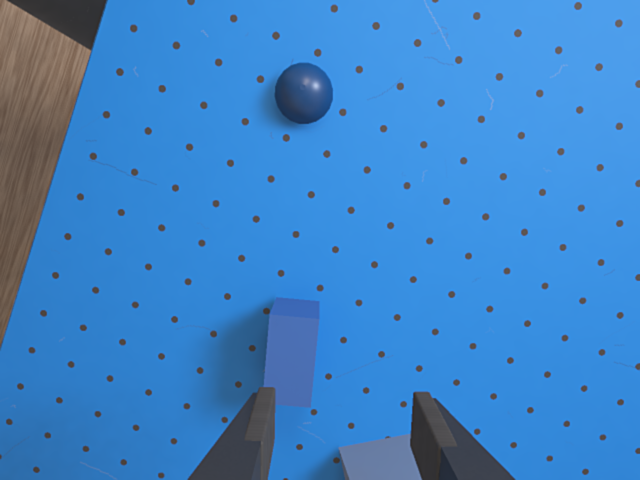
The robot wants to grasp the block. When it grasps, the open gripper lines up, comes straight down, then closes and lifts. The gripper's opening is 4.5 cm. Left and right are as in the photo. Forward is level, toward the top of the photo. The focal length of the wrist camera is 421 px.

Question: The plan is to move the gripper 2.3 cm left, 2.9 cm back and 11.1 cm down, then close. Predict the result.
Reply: It's held firmly, and lifts cleanly.
